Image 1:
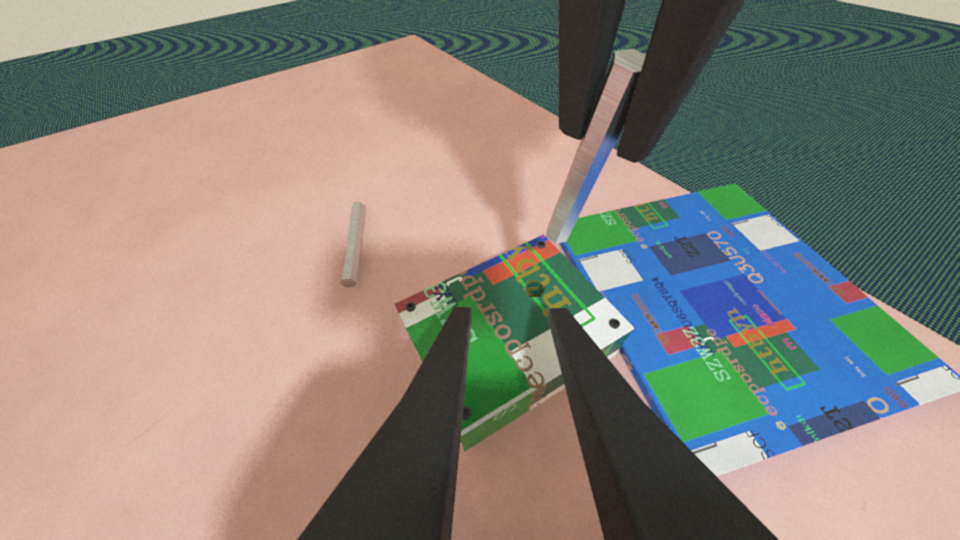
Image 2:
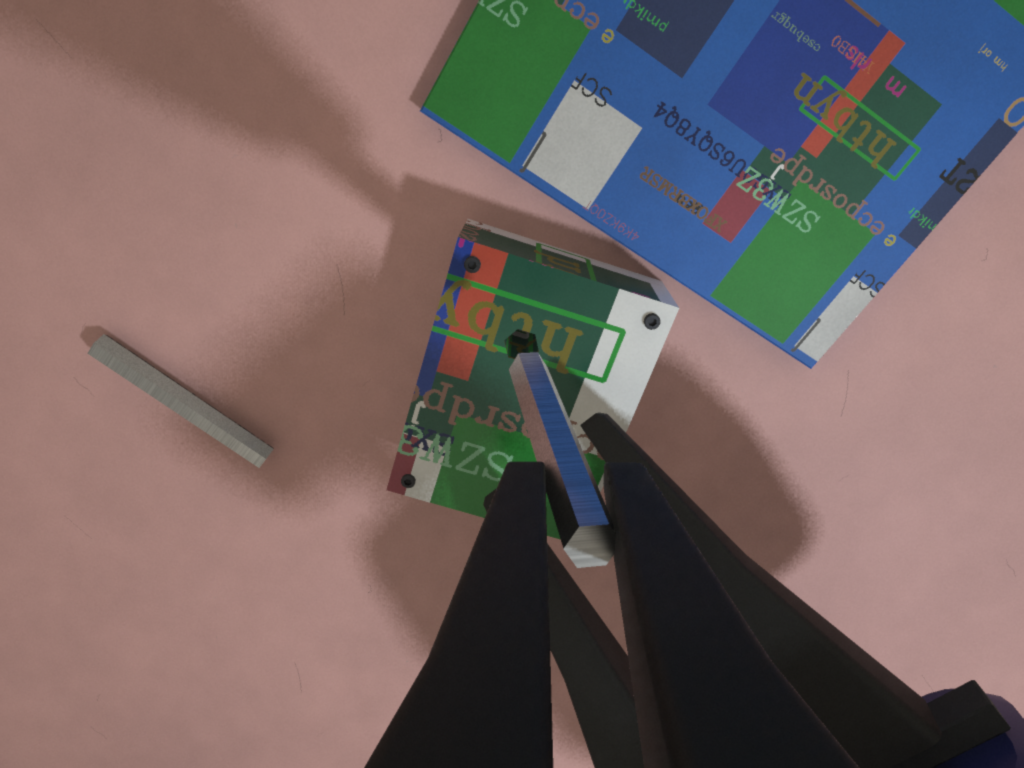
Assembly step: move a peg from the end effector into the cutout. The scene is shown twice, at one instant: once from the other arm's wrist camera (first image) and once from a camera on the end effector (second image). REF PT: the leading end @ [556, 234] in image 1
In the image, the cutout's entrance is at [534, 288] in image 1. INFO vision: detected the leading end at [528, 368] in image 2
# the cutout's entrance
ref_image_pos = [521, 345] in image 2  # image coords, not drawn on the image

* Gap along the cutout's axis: 31.0 mm
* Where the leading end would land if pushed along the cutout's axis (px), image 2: [529, 325]
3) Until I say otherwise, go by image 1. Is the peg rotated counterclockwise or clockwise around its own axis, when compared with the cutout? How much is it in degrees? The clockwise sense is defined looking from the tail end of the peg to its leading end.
Counterclockwise, 18 degrees
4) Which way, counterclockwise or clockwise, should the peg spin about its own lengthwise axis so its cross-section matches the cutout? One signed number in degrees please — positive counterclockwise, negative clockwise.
-18
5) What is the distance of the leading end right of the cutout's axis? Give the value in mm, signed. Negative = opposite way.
+4.5
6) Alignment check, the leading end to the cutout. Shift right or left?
Left
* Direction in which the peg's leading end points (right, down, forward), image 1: [-0.05, 0.48, 0.88]
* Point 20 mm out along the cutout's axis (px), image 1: [539, 259]
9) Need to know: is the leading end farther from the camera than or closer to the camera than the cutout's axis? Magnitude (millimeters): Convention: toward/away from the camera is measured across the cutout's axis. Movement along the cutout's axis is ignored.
Farther, 4.3 mm
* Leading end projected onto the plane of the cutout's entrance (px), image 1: [546, 282]
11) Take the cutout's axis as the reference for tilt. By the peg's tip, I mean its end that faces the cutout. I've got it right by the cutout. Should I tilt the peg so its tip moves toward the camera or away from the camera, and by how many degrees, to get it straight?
Tip toward the camera, 7°
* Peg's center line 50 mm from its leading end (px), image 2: [575, 497]
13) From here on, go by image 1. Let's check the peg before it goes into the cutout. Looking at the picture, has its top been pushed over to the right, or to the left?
Right
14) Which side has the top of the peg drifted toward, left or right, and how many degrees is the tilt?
Right, 7°
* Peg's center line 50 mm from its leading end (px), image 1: [610, 112]
